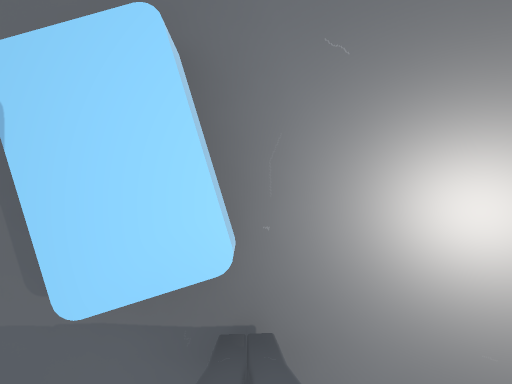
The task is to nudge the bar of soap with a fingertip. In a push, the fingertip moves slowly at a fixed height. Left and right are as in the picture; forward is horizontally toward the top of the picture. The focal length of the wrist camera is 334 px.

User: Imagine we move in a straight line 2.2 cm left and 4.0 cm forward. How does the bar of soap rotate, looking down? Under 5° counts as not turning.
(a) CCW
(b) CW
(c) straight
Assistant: c

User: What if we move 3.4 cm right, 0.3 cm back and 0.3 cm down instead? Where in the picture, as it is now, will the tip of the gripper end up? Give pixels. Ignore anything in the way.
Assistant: (342, 367)

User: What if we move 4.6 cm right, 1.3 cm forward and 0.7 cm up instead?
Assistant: (388, 333)

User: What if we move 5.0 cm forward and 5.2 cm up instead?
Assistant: (249, 239)

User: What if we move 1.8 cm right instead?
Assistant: (297, 364)

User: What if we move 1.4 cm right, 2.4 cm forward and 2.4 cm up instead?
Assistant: (299, 322)
